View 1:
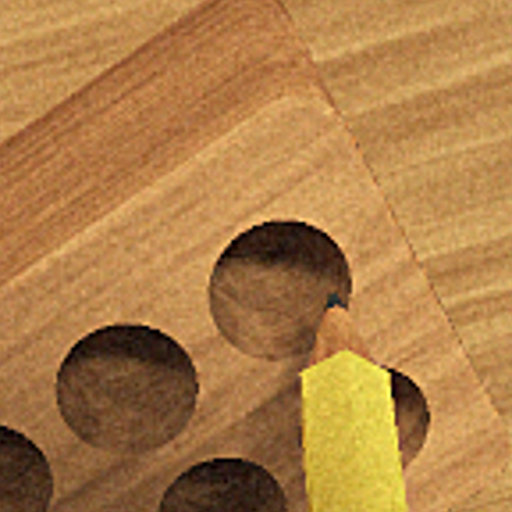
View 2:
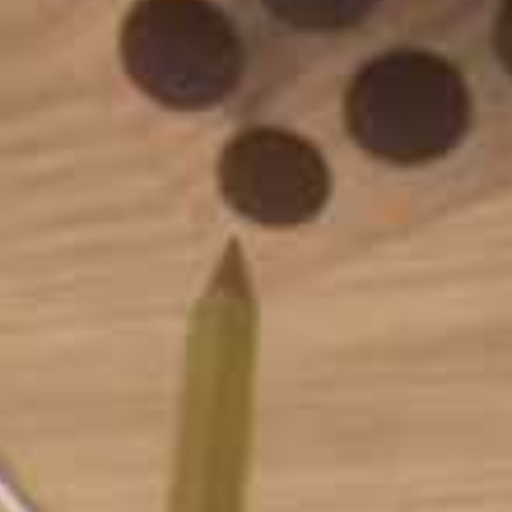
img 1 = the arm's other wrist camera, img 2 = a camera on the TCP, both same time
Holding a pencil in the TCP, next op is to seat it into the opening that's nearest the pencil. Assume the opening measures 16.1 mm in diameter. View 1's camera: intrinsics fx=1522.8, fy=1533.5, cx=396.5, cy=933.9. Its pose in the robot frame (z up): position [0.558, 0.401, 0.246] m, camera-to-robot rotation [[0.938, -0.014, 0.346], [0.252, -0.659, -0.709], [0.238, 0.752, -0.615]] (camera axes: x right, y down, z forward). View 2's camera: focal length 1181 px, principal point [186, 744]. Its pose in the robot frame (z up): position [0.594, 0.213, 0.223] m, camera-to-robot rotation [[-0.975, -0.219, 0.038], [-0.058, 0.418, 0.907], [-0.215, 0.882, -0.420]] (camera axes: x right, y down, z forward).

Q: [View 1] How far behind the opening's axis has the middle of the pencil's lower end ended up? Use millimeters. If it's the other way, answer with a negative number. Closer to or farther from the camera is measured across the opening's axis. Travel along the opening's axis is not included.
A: -1.5

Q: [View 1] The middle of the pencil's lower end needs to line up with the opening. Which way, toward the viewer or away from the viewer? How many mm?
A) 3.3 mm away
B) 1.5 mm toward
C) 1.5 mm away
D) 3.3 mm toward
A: C

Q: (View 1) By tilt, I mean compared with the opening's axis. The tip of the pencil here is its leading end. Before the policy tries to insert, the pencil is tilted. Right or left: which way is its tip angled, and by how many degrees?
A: Right, 10 degrees

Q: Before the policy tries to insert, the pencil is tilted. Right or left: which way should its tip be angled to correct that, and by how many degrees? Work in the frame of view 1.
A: Left, 10 degrees
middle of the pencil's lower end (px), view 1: [333, 296]
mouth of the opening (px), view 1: [280, 292]
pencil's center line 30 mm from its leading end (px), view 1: [353, 481]
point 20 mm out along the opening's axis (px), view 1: [317, 390]
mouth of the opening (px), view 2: [273, 179]
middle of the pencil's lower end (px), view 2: [234, 240]
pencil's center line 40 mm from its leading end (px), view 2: [214, 452]
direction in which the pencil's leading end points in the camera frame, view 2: [0.08, -0.85, 0.52]
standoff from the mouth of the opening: 7.8 mm
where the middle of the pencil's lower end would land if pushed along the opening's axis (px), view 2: [245, 200]
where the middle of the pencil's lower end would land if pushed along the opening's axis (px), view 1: [318, 260]

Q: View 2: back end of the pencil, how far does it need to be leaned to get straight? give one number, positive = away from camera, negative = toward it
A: +7°
